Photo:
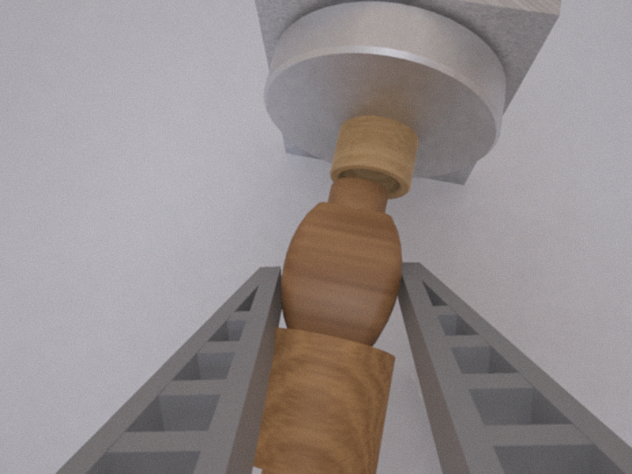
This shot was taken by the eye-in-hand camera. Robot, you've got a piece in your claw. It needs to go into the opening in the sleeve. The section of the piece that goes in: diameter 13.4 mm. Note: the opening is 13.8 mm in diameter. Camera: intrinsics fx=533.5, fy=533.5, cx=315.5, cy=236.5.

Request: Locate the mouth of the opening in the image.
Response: (369, 183)
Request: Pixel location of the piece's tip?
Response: (359, 189)
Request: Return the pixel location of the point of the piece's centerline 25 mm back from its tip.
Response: (338, 294)
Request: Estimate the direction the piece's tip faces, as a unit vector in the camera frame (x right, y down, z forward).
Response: [0.21, -0.93, 0.30]
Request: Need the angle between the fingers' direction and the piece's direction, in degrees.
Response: 54
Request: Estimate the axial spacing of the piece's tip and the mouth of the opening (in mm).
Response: 0.9
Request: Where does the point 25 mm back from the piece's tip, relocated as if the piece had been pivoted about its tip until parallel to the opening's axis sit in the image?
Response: (338, 294)
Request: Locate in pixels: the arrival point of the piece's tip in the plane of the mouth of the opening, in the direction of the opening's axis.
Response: (360, 186)
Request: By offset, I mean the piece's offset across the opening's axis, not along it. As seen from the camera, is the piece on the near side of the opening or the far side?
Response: far
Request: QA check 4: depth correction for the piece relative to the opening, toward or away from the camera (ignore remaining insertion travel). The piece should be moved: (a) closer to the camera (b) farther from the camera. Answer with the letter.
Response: a
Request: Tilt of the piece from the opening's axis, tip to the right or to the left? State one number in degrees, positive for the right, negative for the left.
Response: 0
